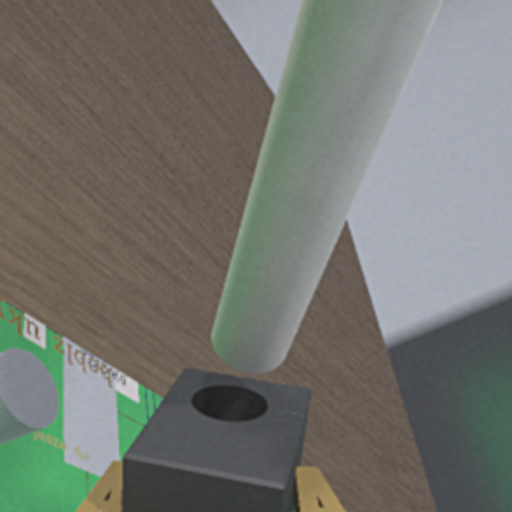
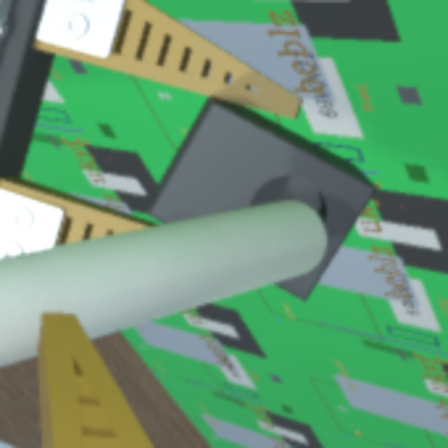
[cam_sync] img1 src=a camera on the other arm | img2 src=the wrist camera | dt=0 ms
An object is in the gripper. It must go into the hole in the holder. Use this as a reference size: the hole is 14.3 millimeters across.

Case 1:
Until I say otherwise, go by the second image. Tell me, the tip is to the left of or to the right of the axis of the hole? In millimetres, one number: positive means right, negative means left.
-0.2
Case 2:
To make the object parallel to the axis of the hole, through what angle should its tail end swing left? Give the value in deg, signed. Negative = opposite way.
-31
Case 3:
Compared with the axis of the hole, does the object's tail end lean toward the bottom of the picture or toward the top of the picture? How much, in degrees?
up, 1°
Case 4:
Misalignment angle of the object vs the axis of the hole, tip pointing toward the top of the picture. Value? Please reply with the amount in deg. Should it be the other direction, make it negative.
-1
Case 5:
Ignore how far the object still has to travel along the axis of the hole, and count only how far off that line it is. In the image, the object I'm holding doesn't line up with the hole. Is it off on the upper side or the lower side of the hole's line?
lower
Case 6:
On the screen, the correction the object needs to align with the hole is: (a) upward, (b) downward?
(a) upward
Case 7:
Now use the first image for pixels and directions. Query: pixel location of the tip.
(249, 341)
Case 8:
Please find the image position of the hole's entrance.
(229, 402)
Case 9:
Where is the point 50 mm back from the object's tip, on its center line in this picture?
(337, 94)
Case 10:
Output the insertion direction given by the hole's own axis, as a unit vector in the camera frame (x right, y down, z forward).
[-0.07, 0.90, 0.44]
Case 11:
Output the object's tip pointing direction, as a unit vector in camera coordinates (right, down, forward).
[-0.16, 0.53, 0.83]
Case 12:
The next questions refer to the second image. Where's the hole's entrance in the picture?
(287, 211)
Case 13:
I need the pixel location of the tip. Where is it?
(290, 237)
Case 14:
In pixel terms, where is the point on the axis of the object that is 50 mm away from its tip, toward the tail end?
(127, 278)
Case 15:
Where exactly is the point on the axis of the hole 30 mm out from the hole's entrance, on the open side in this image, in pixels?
(300, 242)
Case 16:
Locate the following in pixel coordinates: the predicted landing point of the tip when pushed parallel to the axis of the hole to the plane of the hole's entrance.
(285, 225)
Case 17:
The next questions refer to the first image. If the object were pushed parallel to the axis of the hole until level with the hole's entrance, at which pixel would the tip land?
(243, 402)
